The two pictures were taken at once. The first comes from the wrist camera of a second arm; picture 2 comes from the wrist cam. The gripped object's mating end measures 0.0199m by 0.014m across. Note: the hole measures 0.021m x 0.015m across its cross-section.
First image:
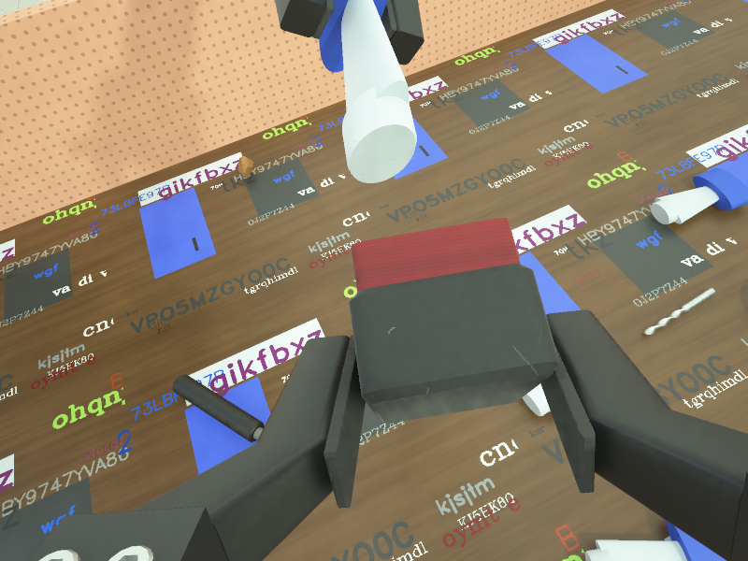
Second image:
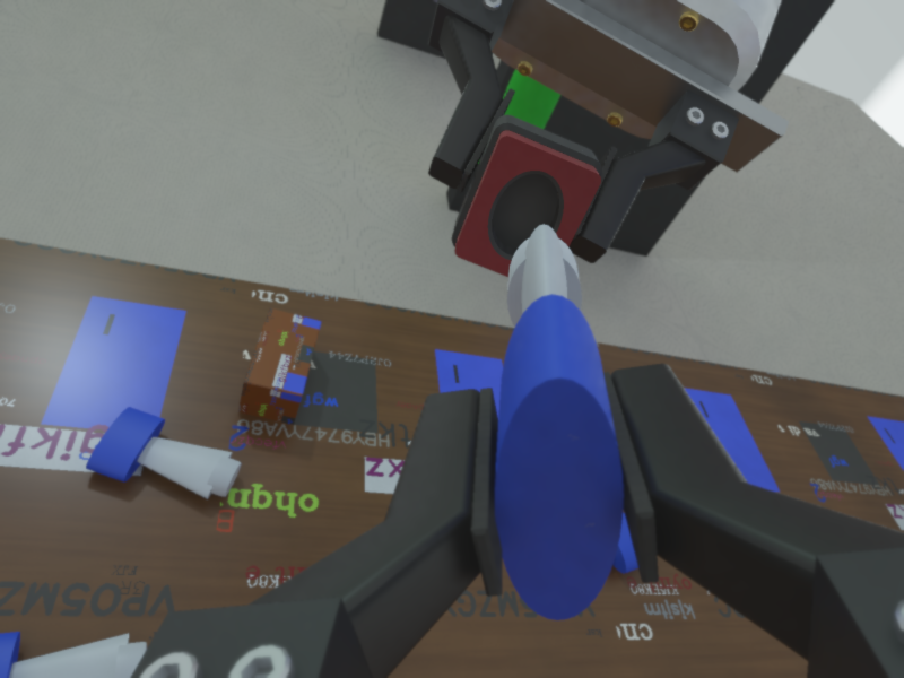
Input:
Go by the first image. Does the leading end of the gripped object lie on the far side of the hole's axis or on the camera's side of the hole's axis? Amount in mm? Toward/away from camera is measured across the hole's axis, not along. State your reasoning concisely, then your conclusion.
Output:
The first image: tip at (382, 156), hole at (428, 267)
The second image: tip at (542, 278), hole at (525, 217)
Let g be the gap along the axis, d the offset away from the first image's camera, and s the offset to the right in the first image
s ≈ -4.8 mm
In the first image it looks 25.0 mm out along the axis: 0.93 g - 0.37 d - 0.01 s = 25.0
In the second image it looks 12.5 mm out along the axis: 0.28 g + 0.81 d - 0.52 s = 12.5
Solving: g = 27.9 mm, d = 2.7 mm
Final answer: 2.7 mm to the far side
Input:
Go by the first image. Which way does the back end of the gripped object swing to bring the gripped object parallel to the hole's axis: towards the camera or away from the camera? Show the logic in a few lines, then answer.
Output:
Tip at (382, 156)
30 mm back along its center line: (362, 55)
If it were straight, that would be at (362, 48)
The difference has a component of 6.6 px away from the camera
At about 3.33 px/mm, that's 6.6 / 3.33 = 2.0 mm
Its back end leans asin(2.0 / 30) = 4° that way, so its tip points towards the camera
Final answer: Towards
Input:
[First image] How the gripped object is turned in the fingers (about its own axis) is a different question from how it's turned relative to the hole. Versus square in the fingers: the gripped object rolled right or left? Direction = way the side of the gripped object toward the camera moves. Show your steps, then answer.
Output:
Across its tip, its midline runs from (352, 152) to (410, 159)
Square in the fingers, that would run from (353, 149) to (408, 161)
So it's rolled about 7° left
Final answer: Left
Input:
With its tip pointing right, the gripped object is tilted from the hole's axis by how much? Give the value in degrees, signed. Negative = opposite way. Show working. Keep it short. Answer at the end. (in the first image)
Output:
Tip at (382, 156)
30 mm back along its center line: (362, 55)
If it were straight, that would be at (362, 48)
The difference has a component of 1.4 px left
At about 4.29 px/mm, that's 1.4 / 4.29 = 0.3 mm
Its back end leans asin(0.3 / 30) = 1° that way, so its tip points right
Final answer: +1
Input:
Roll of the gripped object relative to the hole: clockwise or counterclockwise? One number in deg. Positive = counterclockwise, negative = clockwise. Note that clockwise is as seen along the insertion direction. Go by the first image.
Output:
+25
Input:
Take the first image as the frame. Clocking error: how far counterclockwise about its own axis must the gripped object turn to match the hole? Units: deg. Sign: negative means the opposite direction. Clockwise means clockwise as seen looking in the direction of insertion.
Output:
-25
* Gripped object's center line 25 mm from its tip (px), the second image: (547, 342)
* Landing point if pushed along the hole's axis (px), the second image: (537, 236)
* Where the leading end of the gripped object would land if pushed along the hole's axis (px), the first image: (404, 277)
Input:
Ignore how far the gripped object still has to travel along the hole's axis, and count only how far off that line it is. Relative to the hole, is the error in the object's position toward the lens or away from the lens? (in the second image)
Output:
Away from the lens
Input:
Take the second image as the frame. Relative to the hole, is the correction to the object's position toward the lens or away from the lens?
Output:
Toward the lens
